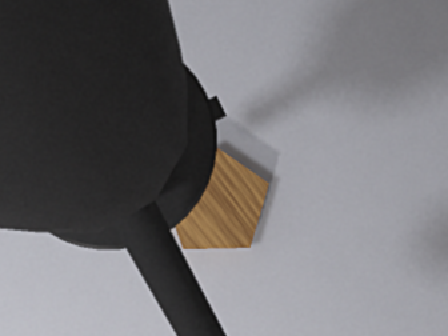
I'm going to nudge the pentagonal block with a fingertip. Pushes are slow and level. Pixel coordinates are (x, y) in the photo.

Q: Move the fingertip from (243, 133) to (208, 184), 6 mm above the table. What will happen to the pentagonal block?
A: It slides, and turns counterclockwise by about 15° (seen from above).
